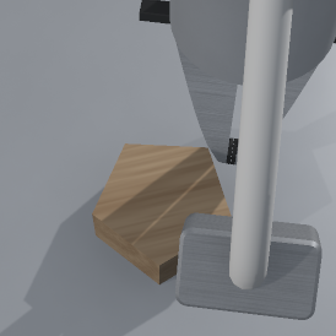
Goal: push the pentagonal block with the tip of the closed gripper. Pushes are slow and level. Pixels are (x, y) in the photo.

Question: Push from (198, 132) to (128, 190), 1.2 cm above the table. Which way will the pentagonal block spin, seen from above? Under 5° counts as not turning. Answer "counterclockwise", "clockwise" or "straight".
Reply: counterclockwise

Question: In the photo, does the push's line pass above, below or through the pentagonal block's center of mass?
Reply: Above it

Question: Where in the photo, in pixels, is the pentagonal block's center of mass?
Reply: (163, 208)

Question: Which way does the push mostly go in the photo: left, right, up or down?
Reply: left
